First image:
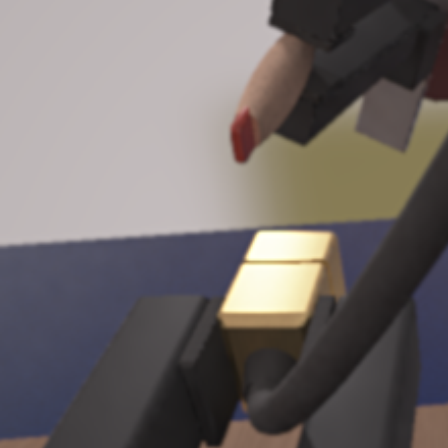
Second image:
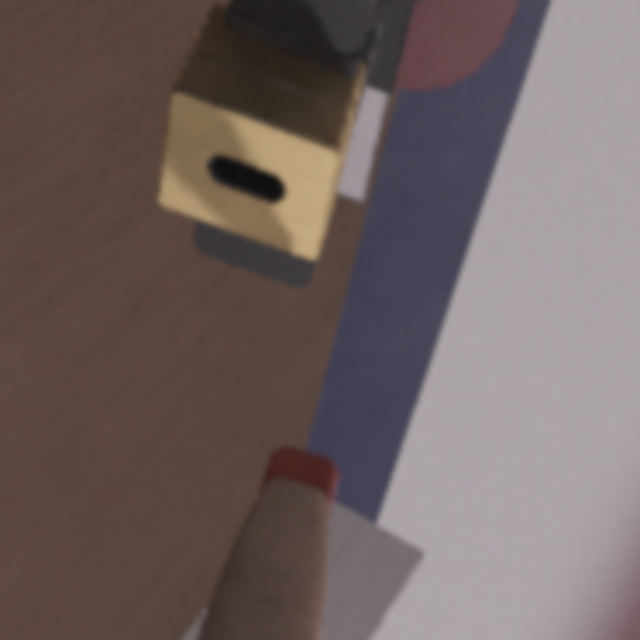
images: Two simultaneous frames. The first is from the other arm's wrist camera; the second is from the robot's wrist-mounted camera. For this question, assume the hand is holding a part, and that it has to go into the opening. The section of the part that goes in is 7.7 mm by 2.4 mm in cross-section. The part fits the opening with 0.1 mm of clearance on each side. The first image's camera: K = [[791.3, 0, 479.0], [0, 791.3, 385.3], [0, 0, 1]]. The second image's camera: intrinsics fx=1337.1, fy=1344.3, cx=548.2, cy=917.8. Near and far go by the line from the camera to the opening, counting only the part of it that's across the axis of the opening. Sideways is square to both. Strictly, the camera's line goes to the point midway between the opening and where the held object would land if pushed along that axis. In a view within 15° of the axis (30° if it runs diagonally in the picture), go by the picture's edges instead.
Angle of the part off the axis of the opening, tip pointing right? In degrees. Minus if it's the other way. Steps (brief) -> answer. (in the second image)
Tip at (305, 458)
20 mm back along its center line: (276, 576)
If it were straight, that would be at (276, 576)
The difference has a component of 0.0 px left
At about 10.25 px/mm, that's 0.0 / 10.25 = 0.0 mm
Its back end leans asin(0.0 / 20) = 0° that way
So: 0
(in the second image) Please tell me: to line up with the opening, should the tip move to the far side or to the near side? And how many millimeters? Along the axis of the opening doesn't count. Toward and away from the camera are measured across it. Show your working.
The second image: tip at (305, 458), opening at (247, 179)
The first image: tip at (236, 147), opening at (305, 281)
Let g be the gap along the axis, d the offset away from the second image's camera, and s the offset to the right in the second image
s ≈ 14.4 mm
In the second image it looks 22.0 mm out along the axis: 0.47 g + 0.88 d - 0.08 s = 22.0
In the first image it looks 18.4 mm out along the axis: 0.56 g - 0.41 d + 0.72 s = 18.4
Solving: g = 24.2 mm, d = 13.4 mm
So: Near side, 13.4 mm
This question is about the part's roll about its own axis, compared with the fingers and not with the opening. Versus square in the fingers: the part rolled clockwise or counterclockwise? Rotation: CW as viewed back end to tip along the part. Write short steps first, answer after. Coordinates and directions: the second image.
Across its tip, its midline runs from (278, 450) to (332, 465)
Square in the fingers, that would run from (279, 458) to (332, 458)
So it's rolled about 19° clockwise
So: Clockwise
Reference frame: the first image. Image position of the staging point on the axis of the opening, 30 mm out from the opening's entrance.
(333, 199)
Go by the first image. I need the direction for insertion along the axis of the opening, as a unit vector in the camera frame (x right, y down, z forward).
[-0.02, 0.63, -0.77]
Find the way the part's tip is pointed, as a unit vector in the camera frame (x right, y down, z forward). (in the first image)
[-0.02, 0.63, -0.77]
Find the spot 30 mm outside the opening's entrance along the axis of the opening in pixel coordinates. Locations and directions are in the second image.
(192, 326)
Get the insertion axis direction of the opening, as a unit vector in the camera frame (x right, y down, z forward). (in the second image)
[0.04, -0.80, 0.60]
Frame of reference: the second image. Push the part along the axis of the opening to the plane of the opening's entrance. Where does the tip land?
(335, 338)
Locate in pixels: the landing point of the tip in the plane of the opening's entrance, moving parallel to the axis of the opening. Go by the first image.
(197, 209)
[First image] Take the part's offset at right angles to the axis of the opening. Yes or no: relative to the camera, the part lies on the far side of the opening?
No
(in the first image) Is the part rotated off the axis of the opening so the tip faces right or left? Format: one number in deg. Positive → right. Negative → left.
0
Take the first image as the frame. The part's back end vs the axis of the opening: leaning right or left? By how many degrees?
0°
